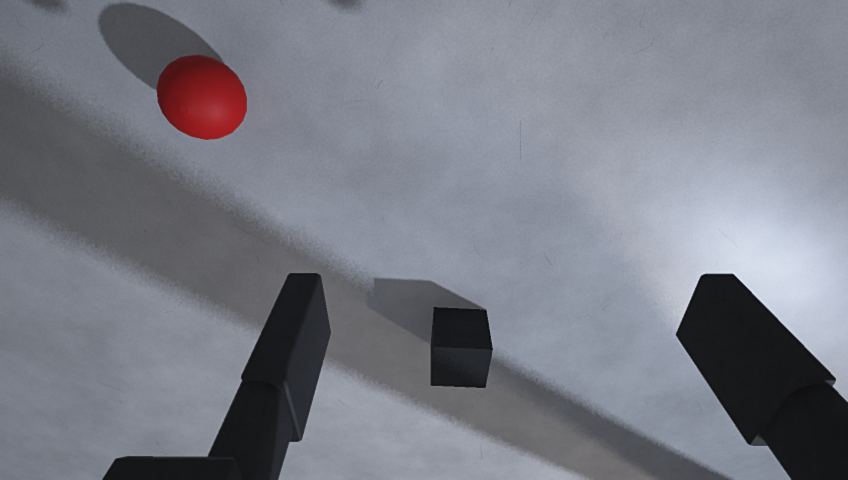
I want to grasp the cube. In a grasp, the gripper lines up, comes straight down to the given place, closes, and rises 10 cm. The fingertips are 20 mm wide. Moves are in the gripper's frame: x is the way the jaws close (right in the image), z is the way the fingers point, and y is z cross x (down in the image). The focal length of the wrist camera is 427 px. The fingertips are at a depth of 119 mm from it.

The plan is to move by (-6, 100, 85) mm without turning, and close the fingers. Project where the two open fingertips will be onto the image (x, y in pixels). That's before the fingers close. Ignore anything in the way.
(369, 338) and (543, 339)

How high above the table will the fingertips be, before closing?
13 mm

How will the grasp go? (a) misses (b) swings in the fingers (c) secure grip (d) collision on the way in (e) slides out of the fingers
c
